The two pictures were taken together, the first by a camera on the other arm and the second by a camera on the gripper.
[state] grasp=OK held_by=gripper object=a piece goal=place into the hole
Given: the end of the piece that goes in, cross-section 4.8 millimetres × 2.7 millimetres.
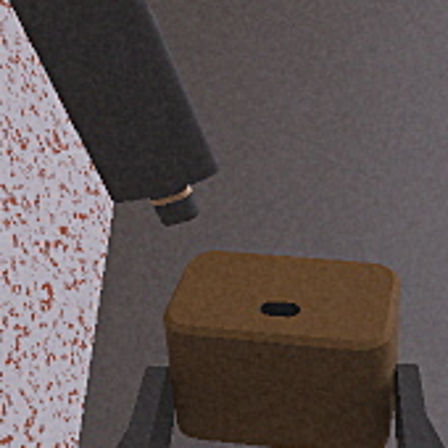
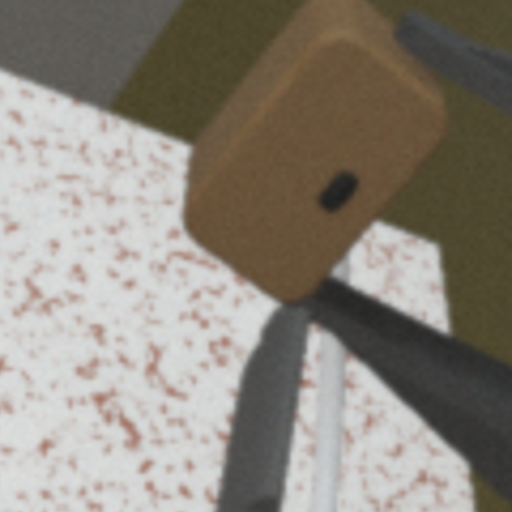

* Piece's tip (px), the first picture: (181, 217)
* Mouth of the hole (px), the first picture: (280, 309)
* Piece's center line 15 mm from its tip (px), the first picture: (129, 108)
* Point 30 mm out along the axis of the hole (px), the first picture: (269, 85)
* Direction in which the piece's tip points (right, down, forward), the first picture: [0.30, 0.78, 0.55]
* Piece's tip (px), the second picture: (279, 322)
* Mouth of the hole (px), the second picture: (338, 192)
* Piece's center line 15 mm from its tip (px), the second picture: (262, 421)
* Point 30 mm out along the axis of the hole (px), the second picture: (350, 308)
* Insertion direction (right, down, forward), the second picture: [0.03, -0.54, 0.84]
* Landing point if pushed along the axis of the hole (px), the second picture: (278, 273)
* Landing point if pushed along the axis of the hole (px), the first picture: (190, 305)

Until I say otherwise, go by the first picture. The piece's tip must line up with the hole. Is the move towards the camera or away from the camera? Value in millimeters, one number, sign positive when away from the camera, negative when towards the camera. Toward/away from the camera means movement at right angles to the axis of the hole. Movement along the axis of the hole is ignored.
-2

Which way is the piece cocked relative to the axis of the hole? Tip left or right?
Right

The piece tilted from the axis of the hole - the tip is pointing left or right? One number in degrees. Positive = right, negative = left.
17

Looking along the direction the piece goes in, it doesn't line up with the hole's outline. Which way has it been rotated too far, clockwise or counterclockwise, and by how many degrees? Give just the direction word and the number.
counterclockwise 10

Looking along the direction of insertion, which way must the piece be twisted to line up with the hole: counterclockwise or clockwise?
clockwise
